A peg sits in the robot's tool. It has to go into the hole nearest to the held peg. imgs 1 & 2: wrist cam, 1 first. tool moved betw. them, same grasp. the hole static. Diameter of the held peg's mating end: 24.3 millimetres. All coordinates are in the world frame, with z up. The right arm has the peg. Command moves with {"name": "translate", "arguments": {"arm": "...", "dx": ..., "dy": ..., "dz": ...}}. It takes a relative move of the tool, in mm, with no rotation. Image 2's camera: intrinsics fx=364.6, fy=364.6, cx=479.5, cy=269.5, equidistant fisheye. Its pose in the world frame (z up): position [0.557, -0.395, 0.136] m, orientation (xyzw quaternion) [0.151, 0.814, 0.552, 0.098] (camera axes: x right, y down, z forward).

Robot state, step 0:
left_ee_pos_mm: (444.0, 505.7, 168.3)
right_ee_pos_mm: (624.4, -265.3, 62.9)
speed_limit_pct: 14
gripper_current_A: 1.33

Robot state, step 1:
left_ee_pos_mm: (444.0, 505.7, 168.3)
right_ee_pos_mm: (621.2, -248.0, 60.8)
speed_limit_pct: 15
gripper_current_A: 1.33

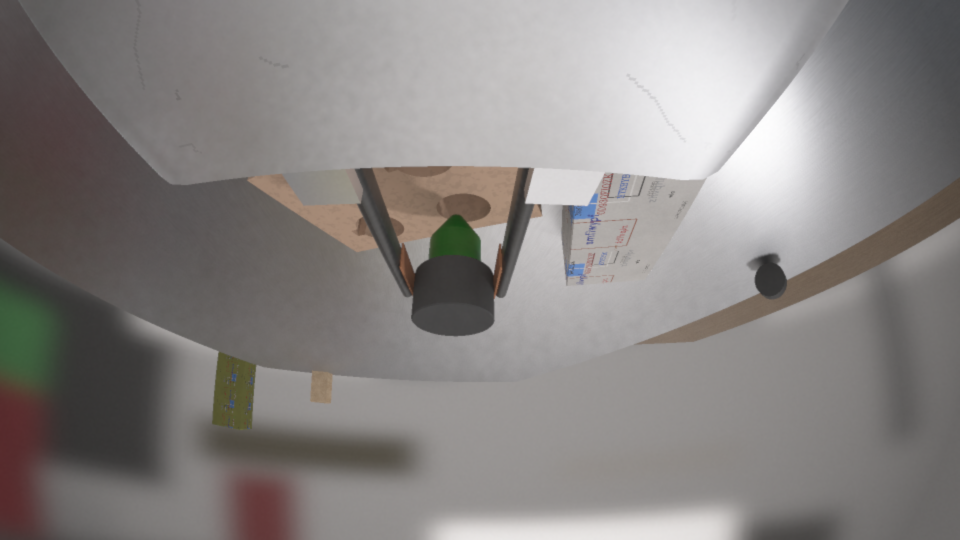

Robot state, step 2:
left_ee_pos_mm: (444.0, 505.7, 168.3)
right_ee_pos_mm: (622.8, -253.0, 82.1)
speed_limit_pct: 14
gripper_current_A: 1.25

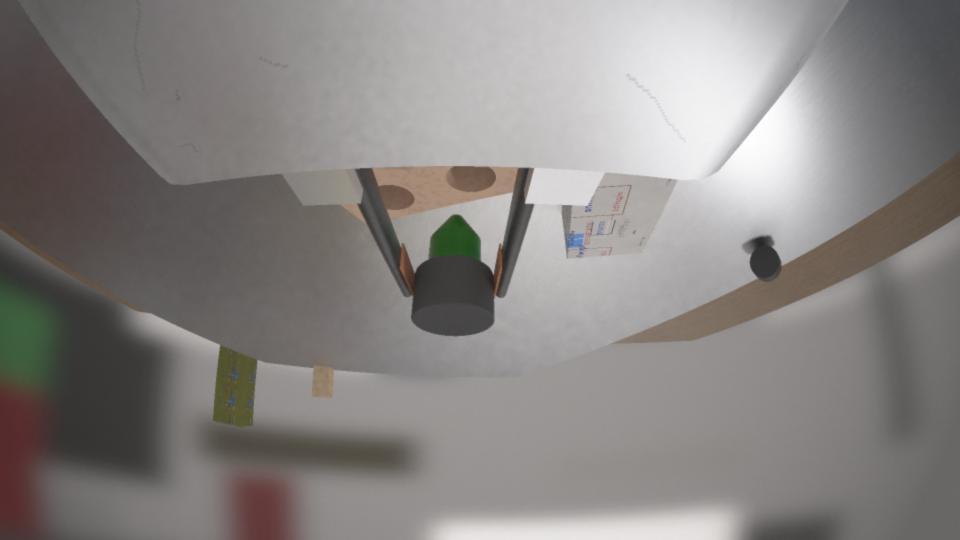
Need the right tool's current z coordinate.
82.1 mm
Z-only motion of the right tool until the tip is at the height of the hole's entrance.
{"name": "translate", "arguments": {"arm": "right", "dx": 0.0, "dy": 0.0, "dz": -23.0}}
